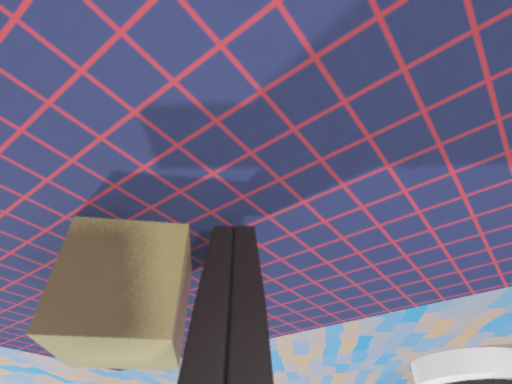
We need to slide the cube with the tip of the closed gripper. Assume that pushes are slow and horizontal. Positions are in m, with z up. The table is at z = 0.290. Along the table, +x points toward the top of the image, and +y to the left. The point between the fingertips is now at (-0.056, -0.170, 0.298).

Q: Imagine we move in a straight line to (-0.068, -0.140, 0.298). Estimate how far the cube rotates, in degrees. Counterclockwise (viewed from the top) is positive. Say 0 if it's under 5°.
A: 20

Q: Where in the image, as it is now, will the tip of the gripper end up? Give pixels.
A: (160, 248)

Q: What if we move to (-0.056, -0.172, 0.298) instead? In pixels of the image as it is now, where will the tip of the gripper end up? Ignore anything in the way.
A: (239, 232)
